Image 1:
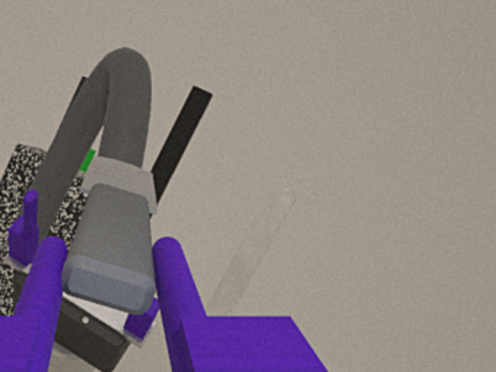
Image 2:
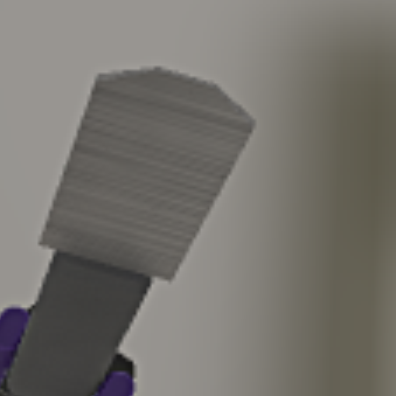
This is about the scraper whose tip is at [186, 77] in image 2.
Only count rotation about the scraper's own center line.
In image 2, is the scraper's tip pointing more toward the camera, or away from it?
toward

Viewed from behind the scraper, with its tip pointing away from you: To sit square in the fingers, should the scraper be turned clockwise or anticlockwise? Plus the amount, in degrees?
16.8° anticlockwise
